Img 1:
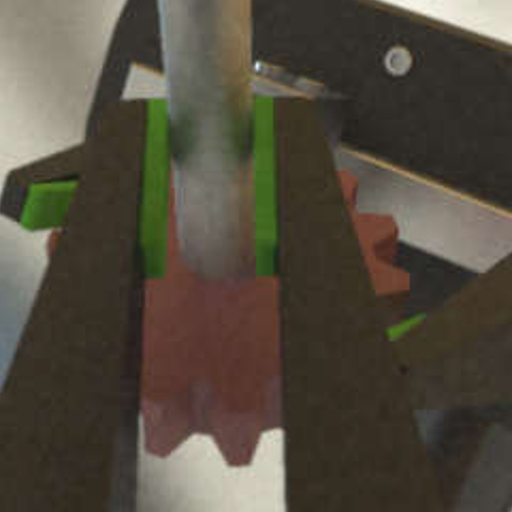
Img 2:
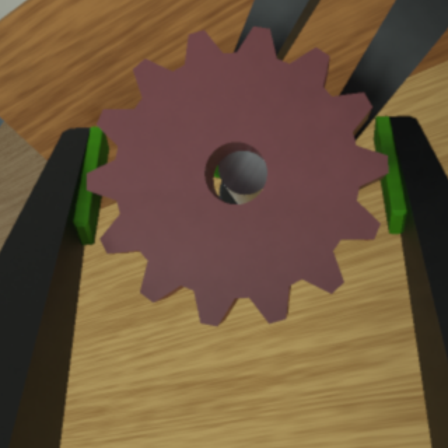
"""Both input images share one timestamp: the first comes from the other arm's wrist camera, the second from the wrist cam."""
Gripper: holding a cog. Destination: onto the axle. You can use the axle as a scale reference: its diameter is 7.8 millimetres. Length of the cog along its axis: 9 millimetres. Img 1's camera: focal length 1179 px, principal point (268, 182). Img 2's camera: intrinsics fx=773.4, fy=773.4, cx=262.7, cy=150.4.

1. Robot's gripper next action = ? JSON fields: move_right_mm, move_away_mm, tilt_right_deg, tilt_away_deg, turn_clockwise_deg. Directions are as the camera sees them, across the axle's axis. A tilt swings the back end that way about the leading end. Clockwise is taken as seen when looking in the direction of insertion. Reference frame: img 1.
{"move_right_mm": -0.9, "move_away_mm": -1.8, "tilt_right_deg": 2, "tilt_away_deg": -2, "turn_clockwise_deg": 0}

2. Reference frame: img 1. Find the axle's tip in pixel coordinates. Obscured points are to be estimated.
(217, 249)

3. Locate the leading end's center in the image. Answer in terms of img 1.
(226, 259)

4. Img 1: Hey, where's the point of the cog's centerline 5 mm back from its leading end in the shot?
(226, 289)

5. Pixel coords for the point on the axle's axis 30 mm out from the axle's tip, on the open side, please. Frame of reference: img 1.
(227, 422)

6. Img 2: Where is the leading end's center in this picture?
(242, 179)

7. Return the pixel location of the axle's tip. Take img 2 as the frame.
(245, 167)

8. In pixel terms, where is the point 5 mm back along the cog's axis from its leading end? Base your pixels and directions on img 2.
(239, 176)

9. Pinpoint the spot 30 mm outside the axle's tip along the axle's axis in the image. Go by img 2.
(235, 137)

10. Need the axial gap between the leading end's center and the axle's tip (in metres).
0.0036 m

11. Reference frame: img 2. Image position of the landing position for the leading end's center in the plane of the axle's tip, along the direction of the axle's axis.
(243, 181)

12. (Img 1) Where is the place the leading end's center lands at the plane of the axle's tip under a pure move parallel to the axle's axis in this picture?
(225, 235)

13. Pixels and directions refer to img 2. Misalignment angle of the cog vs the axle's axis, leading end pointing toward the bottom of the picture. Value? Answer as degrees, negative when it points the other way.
0
